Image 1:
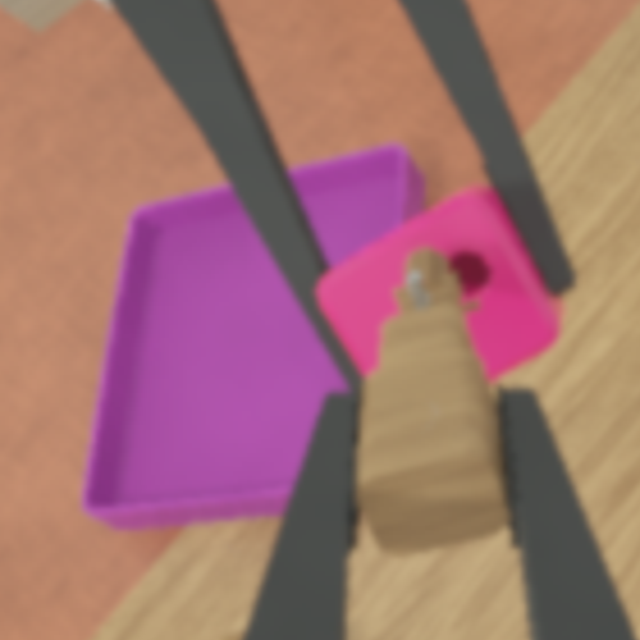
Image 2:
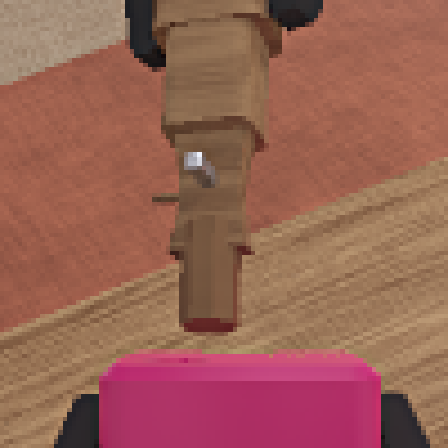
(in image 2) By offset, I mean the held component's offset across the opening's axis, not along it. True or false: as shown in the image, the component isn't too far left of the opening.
True

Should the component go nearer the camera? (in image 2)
No

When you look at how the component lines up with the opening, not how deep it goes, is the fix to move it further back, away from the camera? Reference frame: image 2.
Yes

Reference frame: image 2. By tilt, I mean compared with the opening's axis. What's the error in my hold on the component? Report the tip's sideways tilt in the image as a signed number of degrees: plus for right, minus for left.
-2°

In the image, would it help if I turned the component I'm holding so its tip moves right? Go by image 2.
Yes

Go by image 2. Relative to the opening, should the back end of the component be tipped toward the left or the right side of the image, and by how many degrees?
Toward the left side, 2 degrees

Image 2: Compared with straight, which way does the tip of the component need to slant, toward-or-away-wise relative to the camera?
Away from the camera

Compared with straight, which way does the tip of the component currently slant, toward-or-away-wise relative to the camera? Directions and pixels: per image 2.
Toward the camera

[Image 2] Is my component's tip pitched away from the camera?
No.
